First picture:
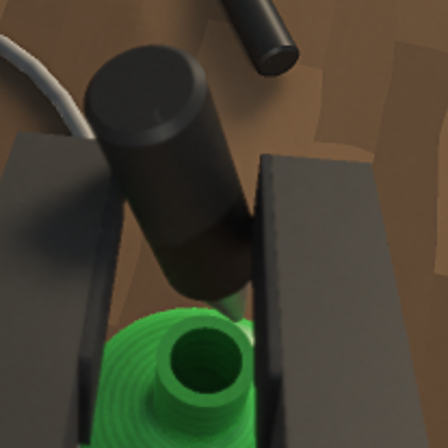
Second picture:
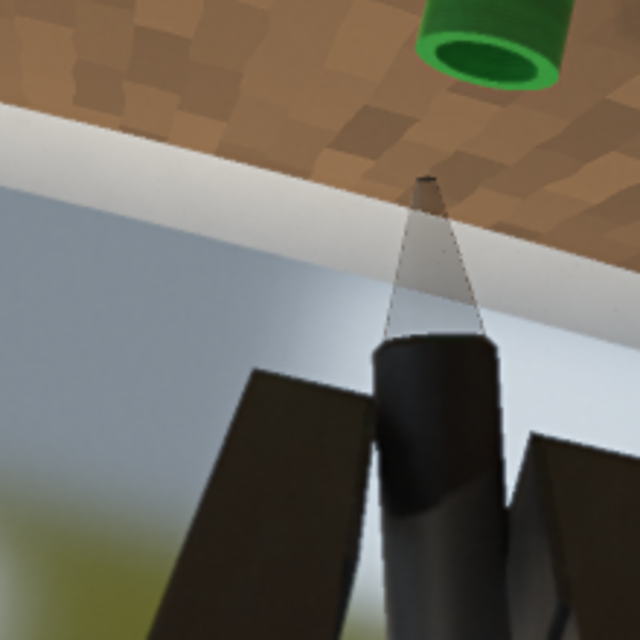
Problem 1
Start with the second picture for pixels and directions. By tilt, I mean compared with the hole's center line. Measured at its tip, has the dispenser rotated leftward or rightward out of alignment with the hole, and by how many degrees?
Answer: Leftward, 16°
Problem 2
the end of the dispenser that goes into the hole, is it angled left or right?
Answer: left
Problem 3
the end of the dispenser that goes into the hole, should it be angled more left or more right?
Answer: right
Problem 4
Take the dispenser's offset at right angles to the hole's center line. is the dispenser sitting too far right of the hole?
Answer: no
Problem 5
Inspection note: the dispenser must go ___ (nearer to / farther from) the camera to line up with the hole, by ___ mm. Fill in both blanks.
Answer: Nearer to, 1 mm
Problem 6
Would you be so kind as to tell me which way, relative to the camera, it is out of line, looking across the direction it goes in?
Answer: Away from the camera
